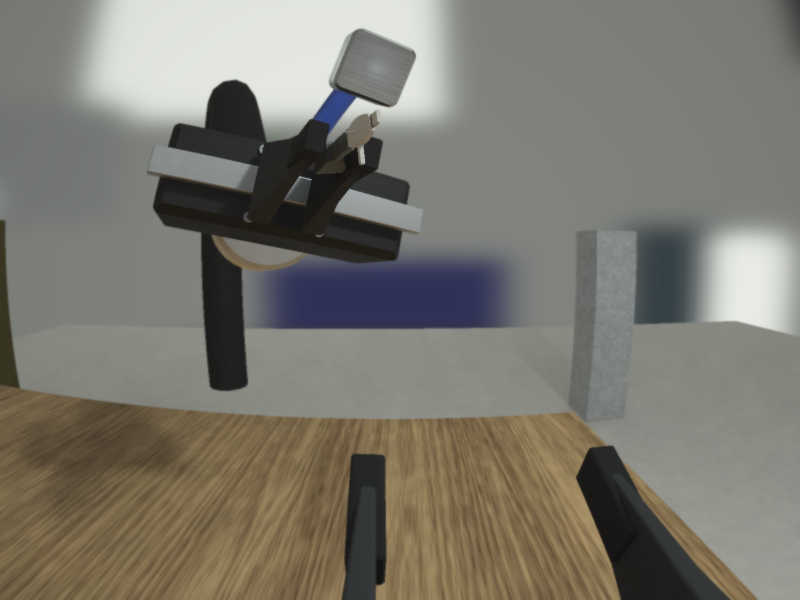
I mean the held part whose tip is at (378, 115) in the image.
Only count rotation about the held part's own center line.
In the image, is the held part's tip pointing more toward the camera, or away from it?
toward
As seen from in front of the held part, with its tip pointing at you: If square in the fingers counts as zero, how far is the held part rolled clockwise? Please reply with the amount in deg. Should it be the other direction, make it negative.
-17
